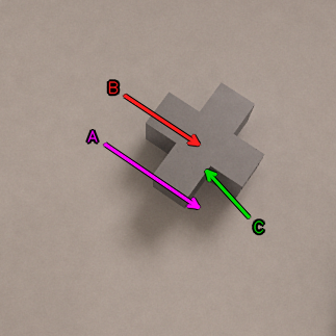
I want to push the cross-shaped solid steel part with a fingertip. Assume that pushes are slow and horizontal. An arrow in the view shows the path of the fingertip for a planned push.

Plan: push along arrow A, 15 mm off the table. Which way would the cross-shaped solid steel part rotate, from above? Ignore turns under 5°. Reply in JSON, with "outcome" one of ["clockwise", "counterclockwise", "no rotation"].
{"outcome": "counterclockwise"}
